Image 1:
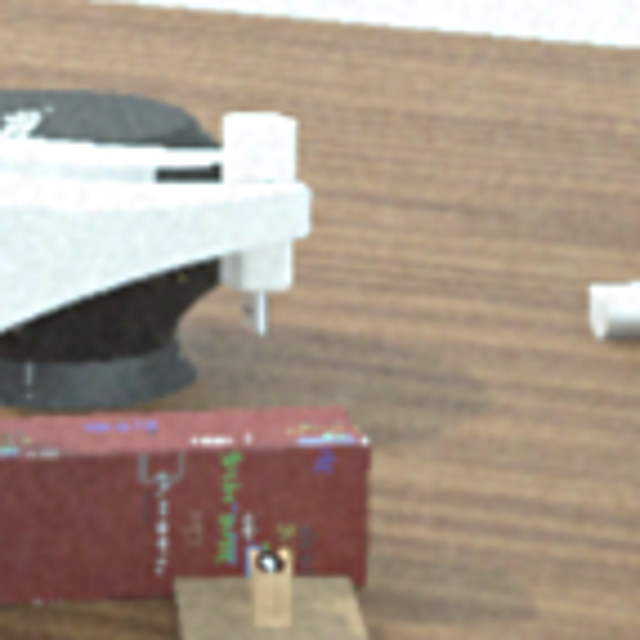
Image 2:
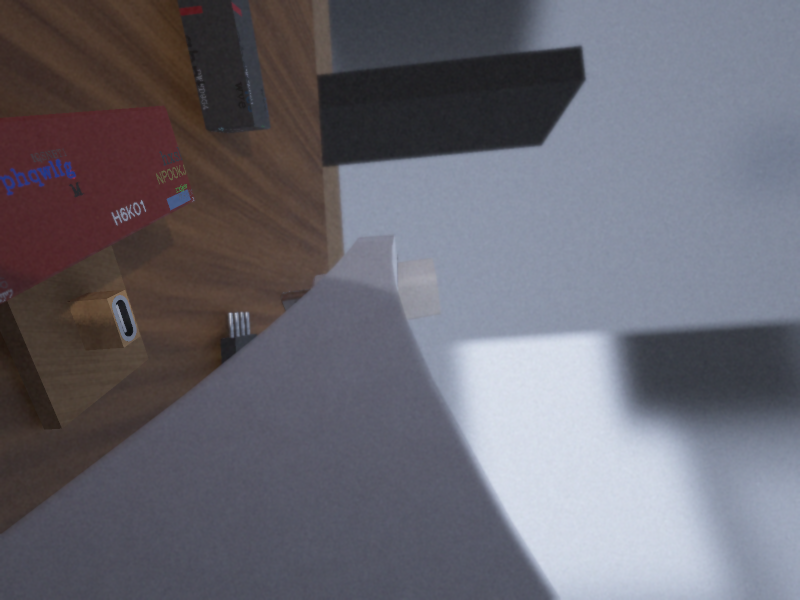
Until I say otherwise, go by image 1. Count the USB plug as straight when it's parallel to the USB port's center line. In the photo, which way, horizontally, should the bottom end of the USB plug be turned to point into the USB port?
Right

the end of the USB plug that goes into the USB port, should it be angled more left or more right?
right

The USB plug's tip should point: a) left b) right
b

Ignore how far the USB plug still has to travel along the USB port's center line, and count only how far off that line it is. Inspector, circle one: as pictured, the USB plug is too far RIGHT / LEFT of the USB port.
Left

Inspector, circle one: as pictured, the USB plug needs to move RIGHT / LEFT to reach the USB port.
Right

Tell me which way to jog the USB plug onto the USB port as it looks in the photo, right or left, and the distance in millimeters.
Right, 3.2 millimeters

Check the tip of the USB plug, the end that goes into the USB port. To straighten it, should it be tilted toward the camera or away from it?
Away from it

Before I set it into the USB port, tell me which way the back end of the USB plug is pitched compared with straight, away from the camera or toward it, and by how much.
Away from the camera by 4°

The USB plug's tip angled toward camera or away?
toward
